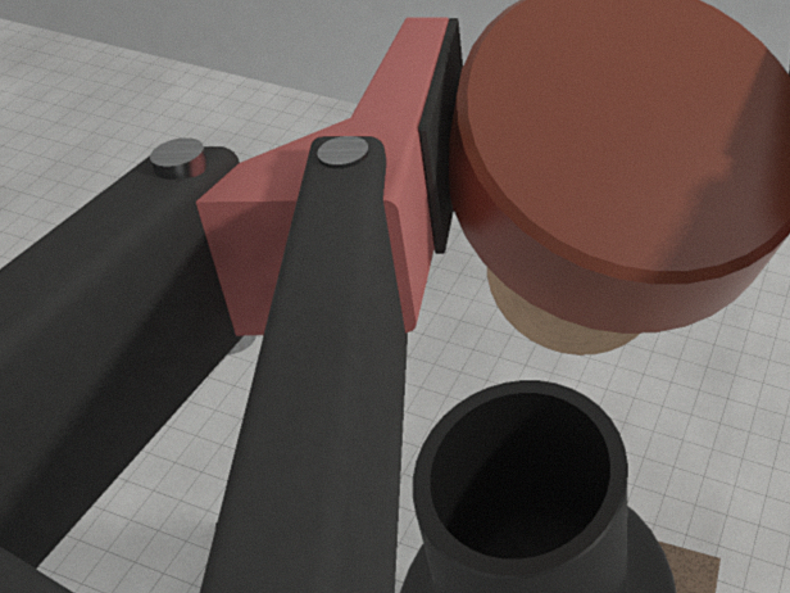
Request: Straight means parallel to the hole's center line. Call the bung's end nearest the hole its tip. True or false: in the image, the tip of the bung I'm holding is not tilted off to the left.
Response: False

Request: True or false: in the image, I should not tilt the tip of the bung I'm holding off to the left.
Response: True

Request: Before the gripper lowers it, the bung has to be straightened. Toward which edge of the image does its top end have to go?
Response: Left

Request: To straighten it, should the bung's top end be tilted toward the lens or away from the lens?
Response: Away from the lens, 15 degrees.

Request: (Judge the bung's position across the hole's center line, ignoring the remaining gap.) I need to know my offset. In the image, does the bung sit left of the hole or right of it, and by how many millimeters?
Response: Right of it, 11 mm

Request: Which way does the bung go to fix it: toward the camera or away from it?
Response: Toward the camera, 4 mm.

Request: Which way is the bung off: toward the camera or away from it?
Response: Away from the camera, 4 mm.
